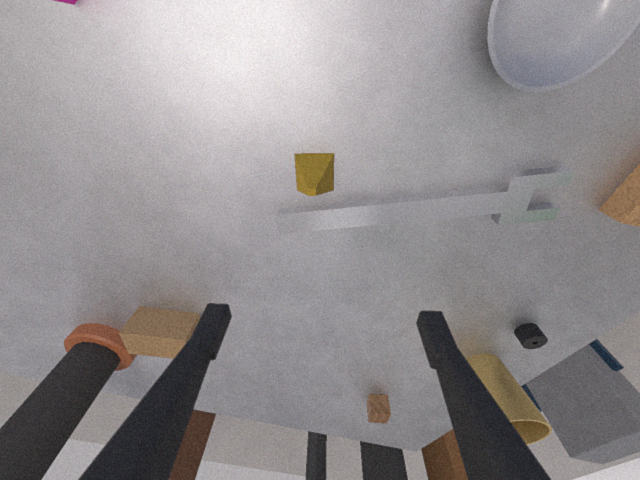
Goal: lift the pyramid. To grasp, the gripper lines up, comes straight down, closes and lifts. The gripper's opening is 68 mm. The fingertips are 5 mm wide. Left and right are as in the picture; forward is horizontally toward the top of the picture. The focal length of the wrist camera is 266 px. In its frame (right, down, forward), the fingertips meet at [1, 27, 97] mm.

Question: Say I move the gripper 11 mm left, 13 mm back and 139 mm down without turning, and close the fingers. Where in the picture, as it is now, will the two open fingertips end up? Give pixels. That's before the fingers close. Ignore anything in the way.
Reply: [272, 188] and [354, 190]

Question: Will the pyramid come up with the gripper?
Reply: Yes.

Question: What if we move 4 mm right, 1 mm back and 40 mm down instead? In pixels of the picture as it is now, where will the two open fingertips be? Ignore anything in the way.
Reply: [264, 248] and [403, 252]

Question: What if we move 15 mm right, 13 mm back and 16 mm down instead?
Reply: [280, 302] and [435, 308]
